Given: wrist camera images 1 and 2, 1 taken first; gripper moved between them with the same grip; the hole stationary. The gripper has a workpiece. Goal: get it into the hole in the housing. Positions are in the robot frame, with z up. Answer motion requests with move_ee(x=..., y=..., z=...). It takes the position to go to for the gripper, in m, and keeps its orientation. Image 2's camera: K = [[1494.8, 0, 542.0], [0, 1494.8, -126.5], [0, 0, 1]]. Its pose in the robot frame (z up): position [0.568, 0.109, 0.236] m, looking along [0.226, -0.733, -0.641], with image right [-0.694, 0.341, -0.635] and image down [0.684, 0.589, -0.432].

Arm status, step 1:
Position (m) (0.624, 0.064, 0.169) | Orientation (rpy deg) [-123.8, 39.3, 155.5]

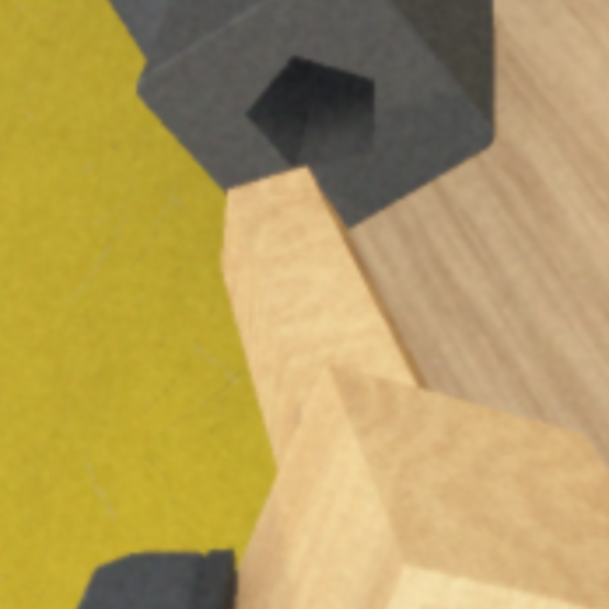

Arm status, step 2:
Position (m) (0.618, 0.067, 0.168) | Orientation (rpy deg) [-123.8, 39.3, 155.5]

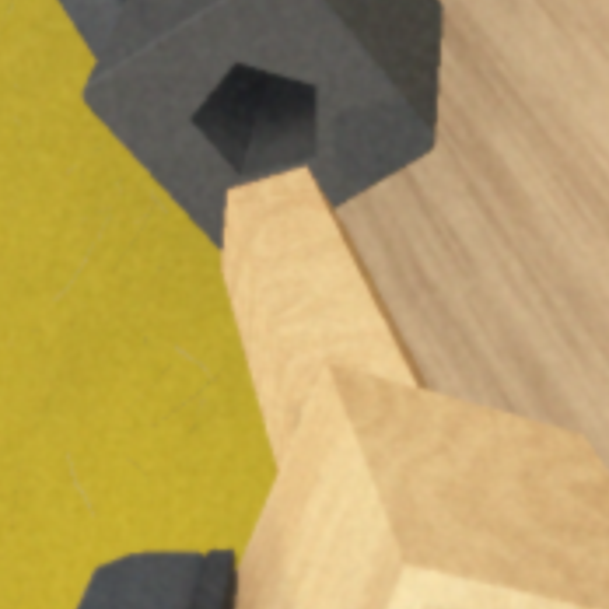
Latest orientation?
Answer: [-123.8, 39.3, 155.5]
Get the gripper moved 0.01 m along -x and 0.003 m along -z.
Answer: move_ee(x=0.608, y=0.067, z=0.165)
